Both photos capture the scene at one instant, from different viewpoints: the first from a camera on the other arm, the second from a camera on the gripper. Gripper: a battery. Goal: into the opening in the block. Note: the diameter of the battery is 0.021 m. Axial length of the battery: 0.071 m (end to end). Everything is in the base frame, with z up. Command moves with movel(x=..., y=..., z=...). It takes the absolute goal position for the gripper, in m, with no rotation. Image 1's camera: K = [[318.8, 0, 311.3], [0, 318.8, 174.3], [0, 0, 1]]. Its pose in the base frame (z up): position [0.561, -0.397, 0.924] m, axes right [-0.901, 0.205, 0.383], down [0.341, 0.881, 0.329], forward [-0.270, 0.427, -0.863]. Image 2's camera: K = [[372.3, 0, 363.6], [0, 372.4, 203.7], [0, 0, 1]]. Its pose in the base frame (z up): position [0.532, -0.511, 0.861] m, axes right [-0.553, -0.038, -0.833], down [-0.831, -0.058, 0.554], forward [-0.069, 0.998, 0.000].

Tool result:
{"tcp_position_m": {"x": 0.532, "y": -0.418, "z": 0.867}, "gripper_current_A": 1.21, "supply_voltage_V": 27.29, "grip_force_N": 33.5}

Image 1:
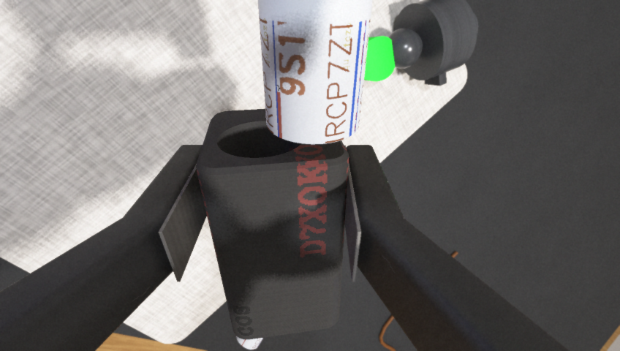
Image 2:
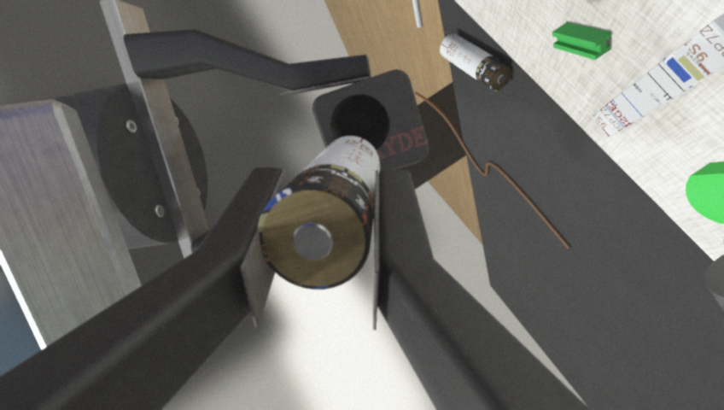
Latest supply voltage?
27.29 V
